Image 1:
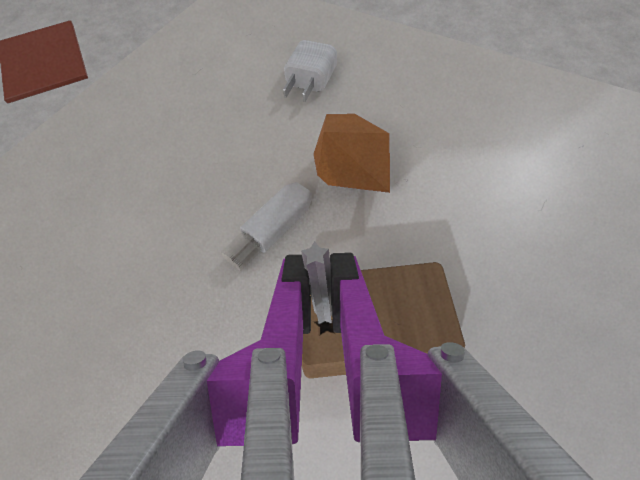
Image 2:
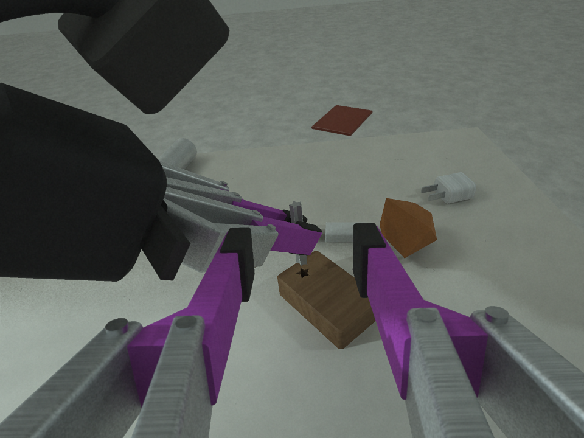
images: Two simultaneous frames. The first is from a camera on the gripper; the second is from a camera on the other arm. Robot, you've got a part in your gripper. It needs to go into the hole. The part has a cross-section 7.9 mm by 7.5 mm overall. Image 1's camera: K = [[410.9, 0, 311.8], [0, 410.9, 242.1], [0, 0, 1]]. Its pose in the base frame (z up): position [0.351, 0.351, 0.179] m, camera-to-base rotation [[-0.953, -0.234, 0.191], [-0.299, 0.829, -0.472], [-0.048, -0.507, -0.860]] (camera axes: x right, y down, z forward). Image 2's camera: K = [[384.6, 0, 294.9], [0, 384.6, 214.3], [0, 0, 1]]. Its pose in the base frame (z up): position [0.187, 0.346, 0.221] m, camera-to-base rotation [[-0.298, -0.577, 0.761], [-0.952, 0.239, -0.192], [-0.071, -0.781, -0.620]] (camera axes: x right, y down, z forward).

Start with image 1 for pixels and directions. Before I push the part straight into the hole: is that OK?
Not yet. Turn the part 4° anticlockwise, as seen from its upper end. Then push it straight in.
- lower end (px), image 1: (324, 315)
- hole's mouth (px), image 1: (326, 324)
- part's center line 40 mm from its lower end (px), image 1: (317, 268)
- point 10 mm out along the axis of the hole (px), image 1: (325, 315)
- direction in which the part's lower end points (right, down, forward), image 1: [0.08, 0.50, 0.86]
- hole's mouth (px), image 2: (303, 272)
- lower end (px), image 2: (302, 262)
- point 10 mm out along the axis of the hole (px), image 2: (302, 262)
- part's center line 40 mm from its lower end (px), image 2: (297, 216)
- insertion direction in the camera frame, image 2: [0.07, 0.78, 0.62]
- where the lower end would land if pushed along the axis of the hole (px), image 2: (303, 272)
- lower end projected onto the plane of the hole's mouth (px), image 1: (325, 324)
